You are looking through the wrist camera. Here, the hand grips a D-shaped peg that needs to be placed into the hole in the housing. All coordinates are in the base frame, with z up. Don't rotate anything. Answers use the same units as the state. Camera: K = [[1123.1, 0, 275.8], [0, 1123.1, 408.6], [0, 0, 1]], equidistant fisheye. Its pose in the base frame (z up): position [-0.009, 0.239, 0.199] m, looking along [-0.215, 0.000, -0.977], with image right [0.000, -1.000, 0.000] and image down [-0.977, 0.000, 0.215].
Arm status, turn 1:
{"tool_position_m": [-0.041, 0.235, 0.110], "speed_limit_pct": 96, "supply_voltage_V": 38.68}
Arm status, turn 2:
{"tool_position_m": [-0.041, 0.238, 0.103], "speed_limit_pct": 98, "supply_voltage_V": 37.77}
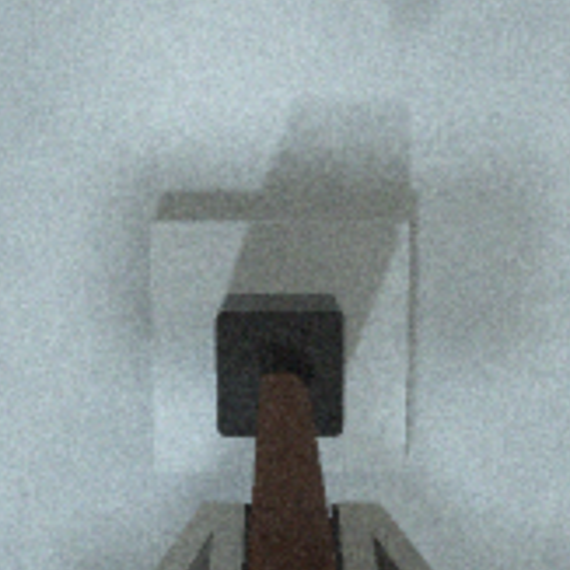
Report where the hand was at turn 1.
[-0.041, 0.235, 0.110]
